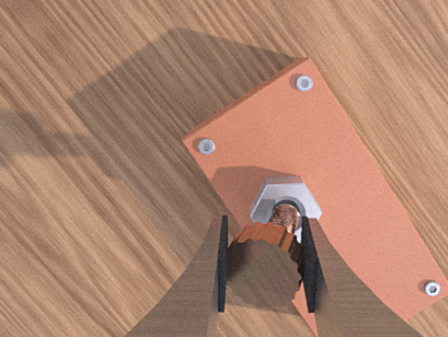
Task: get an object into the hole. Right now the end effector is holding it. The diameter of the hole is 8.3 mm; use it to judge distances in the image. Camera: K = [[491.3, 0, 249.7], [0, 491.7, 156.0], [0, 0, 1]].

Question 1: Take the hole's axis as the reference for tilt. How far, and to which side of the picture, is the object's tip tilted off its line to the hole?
19° to the right
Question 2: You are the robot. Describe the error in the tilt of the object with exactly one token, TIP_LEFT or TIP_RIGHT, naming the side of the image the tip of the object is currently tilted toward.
TIP_RIGHT
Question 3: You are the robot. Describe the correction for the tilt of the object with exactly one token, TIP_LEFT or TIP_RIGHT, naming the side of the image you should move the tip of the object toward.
TIP_LEFT
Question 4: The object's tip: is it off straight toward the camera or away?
Toward, by 7°.
